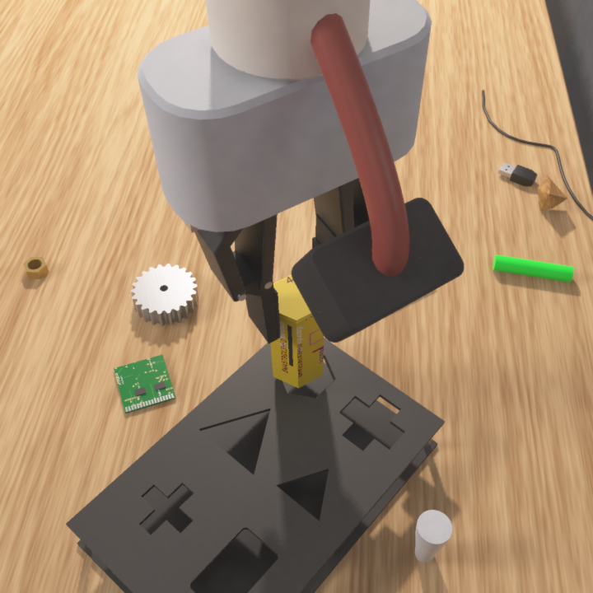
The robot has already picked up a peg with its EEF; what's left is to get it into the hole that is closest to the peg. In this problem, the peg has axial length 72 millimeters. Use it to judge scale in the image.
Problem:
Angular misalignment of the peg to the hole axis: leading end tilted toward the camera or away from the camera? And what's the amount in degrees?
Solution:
away, 1.5°
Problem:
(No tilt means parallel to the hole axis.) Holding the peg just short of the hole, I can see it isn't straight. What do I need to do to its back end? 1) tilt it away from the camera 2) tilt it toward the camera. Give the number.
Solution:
1
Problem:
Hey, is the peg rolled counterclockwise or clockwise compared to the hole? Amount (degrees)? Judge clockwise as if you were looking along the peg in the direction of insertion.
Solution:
clockwise, 17.6°
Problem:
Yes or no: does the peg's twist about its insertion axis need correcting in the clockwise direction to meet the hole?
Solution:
No
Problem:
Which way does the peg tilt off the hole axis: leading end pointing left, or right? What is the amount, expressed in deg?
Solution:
right, 1.4°
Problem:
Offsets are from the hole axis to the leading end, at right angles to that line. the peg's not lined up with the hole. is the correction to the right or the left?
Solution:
to the right
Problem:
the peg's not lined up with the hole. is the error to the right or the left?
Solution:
to the left
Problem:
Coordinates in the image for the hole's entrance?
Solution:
(306, 374)
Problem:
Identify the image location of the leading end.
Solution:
(297, 364)
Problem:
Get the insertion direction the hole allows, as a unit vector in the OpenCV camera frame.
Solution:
[-0.01, 0.64, 0.77]
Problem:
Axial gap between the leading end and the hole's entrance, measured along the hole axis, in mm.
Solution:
9.4 mm
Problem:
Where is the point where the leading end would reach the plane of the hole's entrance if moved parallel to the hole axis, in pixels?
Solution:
(297, 372)
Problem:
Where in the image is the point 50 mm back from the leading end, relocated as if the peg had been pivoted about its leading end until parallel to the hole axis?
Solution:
(298, 317)
